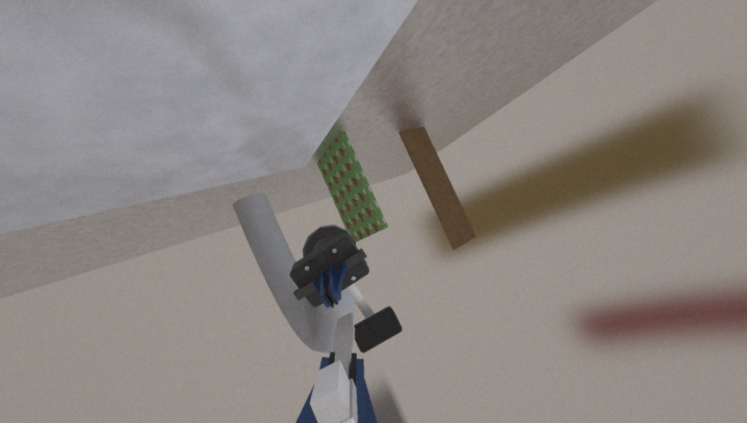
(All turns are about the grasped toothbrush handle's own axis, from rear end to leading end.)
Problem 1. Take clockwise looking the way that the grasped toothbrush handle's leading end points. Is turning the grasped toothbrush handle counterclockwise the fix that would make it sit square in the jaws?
no

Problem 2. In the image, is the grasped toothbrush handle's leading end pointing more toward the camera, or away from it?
away

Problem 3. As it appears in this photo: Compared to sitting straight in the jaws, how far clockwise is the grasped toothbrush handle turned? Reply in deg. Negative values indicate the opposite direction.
-29

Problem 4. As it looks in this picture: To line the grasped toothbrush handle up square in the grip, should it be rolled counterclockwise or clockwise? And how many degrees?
29° clockwise
